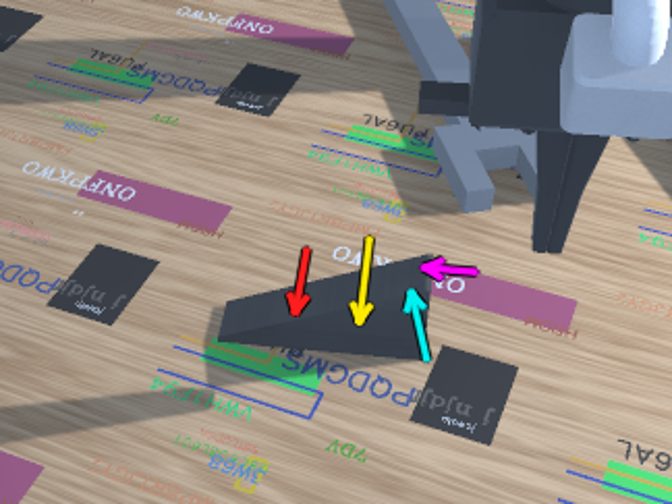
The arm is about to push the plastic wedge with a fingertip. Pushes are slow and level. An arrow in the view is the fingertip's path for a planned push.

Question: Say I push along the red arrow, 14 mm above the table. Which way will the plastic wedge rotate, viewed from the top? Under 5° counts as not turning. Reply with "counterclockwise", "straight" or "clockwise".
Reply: counterclockwise
